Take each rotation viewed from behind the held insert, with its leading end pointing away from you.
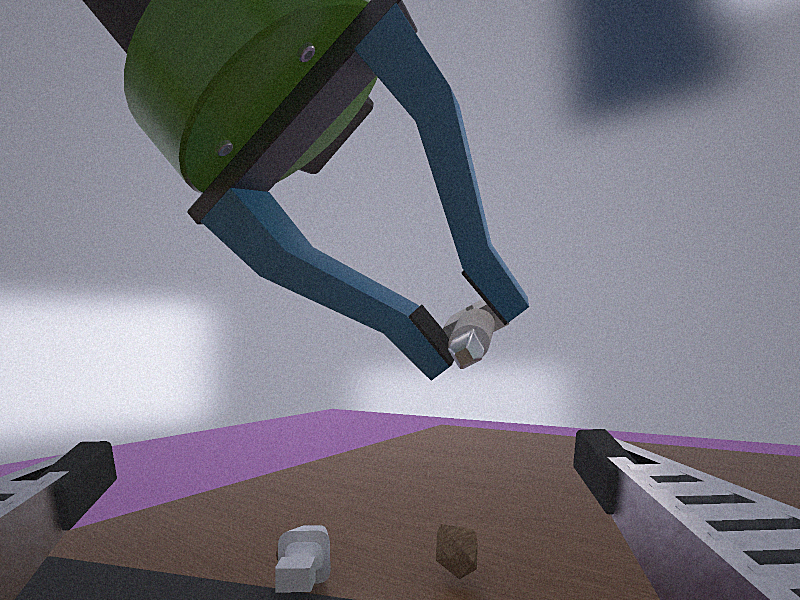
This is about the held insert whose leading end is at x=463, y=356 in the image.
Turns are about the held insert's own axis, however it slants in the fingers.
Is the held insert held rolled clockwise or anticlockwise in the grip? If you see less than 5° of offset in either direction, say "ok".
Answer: anticlockwise
